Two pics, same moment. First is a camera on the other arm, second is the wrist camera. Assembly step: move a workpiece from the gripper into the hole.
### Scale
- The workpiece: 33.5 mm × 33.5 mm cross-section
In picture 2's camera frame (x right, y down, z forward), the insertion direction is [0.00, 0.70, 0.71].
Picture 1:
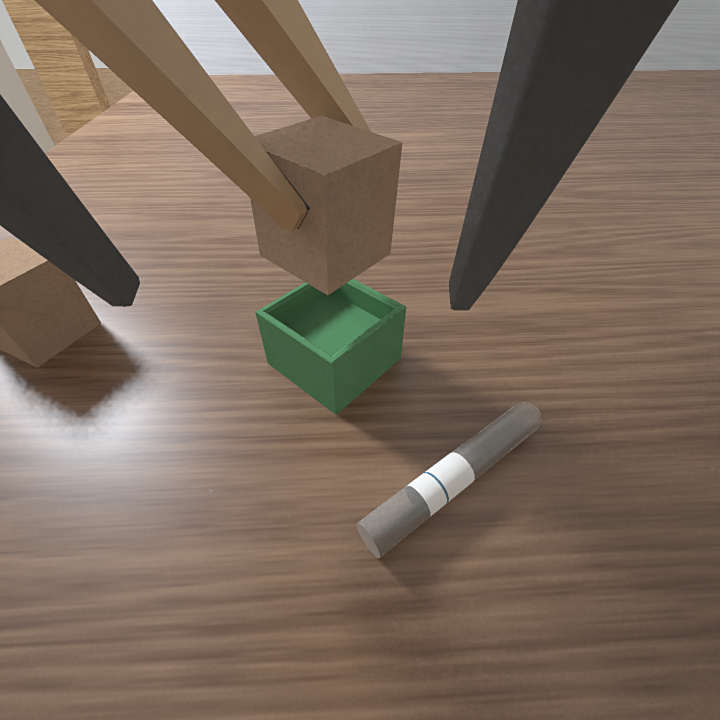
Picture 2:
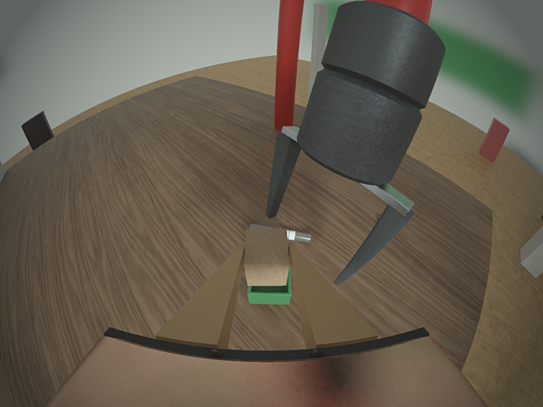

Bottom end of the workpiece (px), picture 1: (326, 254)
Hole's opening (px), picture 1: (331, 308)
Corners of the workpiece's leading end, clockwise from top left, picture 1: (259, 255), (324, 222), (390, 254), (327, 295)
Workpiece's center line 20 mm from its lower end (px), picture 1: (324, 201)
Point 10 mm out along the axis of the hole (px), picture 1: (330, 287)
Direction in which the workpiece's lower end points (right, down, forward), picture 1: [-0.04, 0.68, 0.74]
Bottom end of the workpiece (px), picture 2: (266, 269)
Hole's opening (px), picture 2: (269, 275)
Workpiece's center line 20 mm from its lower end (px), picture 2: (266, 257)
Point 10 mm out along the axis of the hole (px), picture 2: (269, 270)
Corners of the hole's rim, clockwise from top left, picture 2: (253, 259), (287, 260), (288, 291), (250, 291)
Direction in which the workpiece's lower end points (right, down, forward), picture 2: [0.01, 0.73, 0.68]
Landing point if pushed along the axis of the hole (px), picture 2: (266, 278)
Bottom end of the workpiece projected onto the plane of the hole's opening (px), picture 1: (329, 300)

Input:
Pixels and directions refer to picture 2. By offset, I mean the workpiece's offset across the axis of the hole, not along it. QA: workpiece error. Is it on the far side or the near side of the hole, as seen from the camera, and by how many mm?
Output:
Near side, 4.0 mm

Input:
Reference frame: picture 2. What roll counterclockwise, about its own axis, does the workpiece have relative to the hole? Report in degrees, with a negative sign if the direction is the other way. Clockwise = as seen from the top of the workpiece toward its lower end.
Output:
1

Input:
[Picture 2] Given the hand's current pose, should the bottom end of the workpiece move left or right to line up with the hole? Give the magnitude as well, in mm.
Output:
2.9 mm right

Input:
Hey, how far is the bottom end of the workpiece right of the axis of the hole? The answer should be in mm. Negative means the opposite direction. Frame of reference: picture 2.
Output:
-2.9

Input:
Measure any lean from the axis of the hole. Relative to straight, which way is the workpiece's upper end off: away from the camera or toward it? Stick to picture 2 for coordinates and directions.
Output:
Its upper end is off away from the camera.

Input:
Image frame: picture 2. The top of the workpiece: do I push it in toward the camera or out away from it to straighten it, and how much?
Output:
In toward the camera, 3 degrees
